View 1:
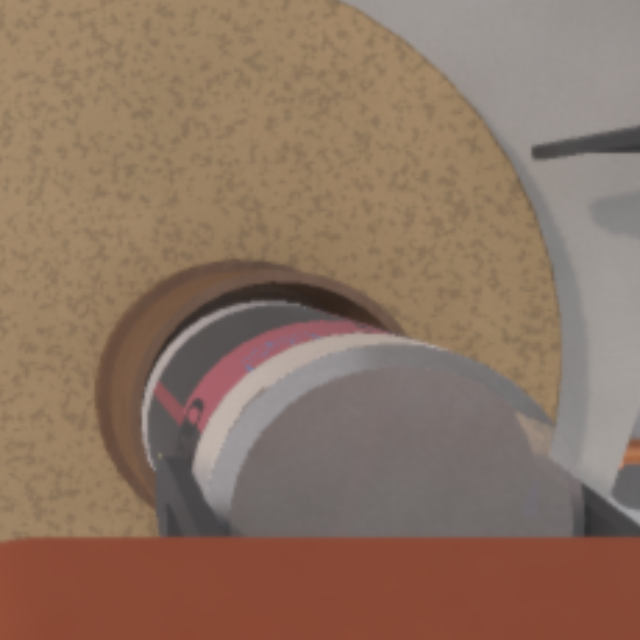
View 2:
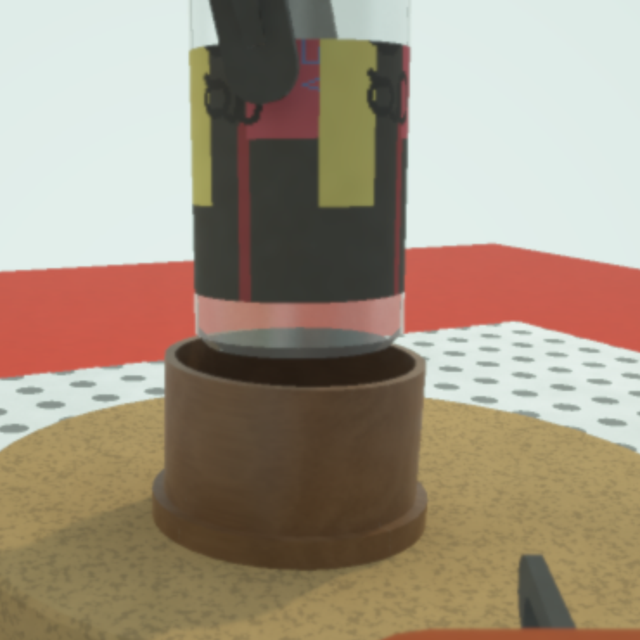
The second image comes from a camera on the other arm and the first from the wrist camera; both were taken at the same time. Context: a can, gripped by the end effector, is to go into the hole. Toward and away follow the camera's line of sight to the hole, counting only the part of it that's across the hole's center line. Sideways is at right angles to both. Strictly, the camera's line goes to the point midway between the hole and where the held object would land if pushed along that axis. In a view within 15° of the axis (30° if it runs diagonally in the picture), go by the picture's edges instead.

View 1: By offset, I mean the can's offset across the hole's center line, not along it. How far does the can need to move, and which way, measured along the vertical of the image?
1.3 mm toward the top
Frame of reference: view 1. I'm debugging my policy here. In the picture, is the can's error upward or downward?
Downward
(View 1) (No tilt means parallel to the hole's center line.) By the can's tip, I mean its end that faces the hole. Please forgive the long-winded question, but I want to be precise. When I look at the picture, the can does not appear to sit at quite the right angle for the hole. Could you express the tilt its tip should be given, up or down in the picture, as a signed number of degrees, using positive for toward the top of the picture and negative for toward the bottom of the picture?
-4°
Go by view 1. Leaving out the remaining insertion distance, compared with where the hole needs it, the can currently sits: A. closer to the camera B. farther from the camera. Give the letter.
A
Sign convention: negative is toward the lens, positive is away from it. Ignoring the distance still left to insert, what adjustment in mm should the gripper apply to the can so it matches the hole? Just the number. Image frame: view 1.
2.6
